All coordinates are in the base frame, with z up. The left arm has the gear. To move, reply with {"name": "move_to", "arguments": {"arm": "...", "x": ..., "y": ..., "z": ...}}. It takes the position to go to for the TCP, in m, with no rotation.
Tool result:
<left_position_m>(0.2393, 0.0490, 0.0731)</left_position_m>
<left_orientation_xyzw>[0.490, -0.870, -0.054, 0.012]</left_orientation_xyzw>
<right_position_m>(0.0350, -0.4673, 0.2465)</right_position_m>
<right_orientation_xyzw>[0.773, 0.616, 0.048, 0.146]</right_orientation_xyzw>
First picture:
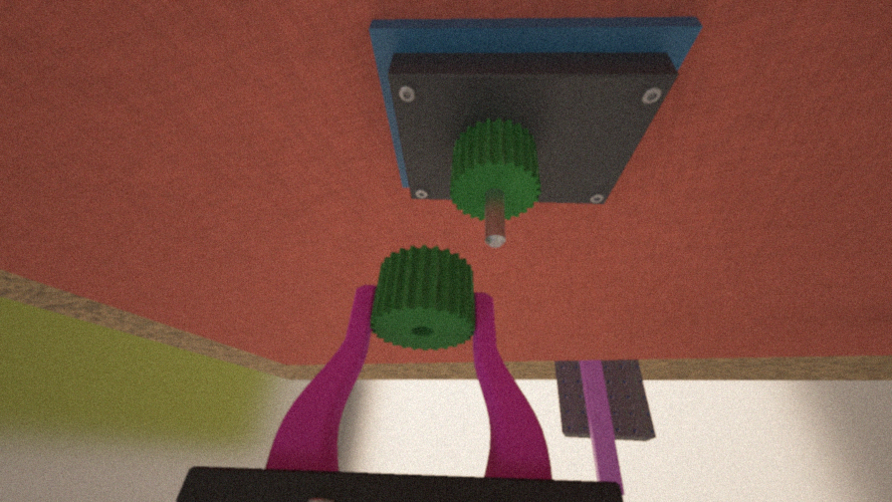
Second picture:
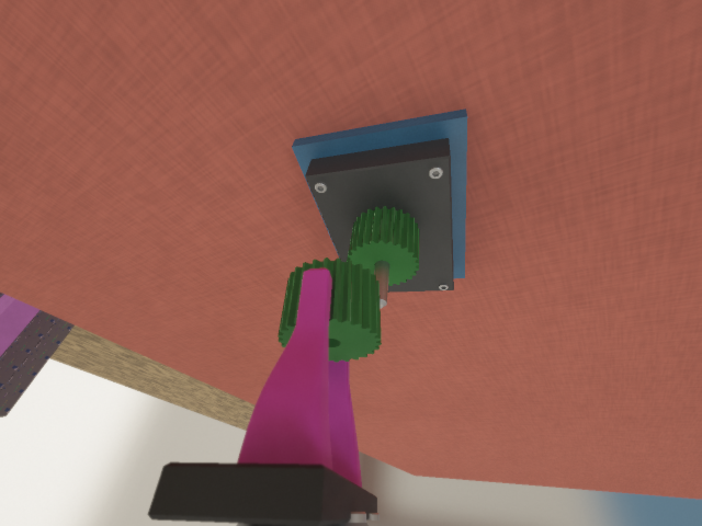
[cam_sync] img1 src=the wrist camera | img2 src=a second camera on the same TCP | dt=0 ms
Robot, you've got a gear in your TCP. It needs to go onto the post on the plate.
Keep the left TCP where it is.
{"name": "move_to", "arguments": {"arm": "left", "x": 0.2393, "y": 0.0490, "z": 0.0731}}

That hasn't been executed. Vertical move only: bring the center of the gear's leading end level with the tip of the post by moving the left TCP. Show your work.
Now at (0.2393, 0.0490, 0.0731)
Move by (0.0000, 0.0000, -0.0055)
x: 0.2393 + 0.0000 = 0.2393
y: 0.0490 + 0.0000 = 0.0490
z: 0.0731 - 0.0055 = 0.0676
=> {"name": "move_to", "arguments": {"arm": "left", "x": 0.2393, "y": 0.0490, "z": 0.0676}}

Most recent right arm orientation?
[0.773, 0.616, 0.048, 0.146]
